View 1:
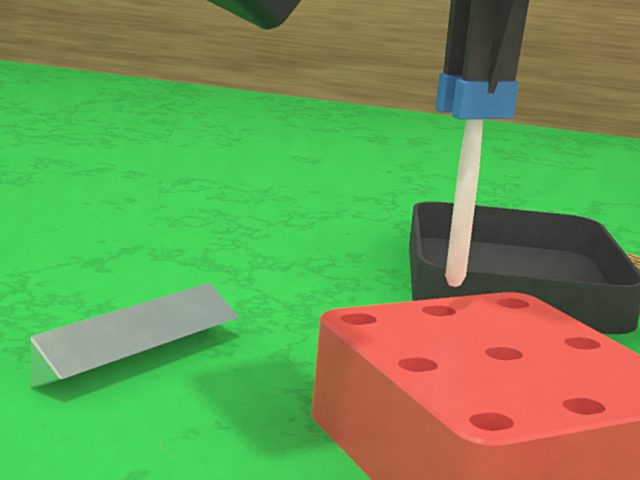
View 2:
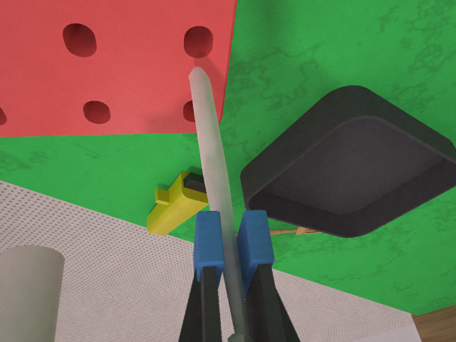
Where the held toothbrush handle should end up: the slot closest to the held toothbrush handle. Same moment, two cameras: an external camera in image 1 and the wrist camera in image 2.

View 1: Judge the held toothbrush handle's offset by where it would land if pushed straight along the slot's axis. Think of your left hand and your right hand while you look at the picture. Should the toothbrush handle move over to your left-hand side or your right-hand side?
It should move over to the left-hand side.
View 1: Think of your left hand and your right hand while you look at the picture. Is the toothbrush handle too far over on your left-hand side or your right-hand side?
It's too far over on the right-hand side.
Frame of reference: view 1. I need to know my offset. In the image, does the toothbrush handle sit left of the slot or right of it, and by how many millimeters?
Right of it, 5 mm
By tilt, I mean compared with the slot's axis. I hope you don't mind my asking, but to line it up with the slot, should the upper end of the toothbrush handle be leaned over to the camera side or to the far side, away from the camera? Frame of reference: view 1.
Camera side
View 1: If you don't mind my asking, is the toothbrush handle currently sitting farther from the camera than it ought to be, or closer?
farther
